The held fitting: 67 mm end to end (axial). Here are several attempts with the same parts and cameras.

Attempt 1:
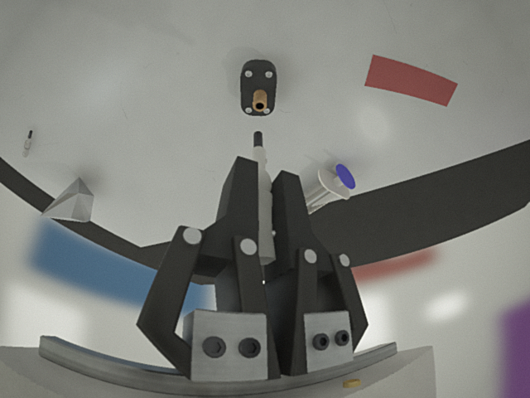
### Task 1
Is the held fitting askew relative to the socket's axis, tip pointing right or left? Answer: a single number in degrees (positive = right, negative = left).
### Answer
-2
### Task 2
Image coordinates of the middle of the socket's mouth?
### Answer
[259, 106]
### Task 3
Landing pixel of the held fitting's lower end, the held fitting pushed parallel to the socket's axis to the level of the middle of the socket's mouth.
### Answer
[258, 108]

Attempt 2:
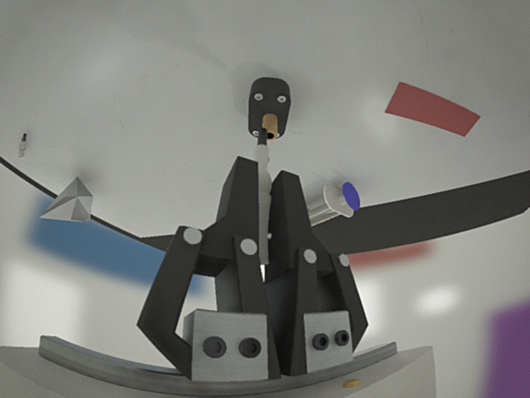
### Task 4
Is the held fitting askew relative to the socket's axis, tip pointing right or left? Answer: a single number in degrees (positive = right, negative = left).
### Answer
0
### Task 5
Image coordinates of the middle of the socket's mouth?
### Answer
[269, 135]
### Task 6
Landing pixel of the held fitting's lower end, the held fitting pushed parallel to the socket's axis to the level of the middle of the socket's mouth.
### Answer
[263, 127]

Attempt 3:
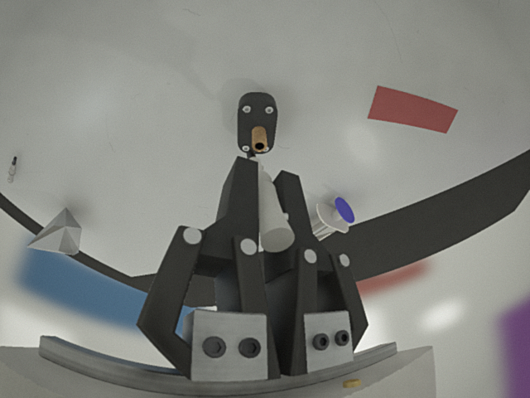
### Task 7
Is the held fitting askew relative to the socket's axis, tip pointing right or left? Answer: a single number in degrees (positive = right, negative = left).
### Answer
-7
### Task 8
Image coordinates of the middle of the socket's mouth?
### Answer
[259, 146]
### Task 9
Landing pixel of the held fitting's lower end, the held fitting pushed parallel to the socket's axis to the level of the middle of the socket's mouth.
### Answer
[250, 150]
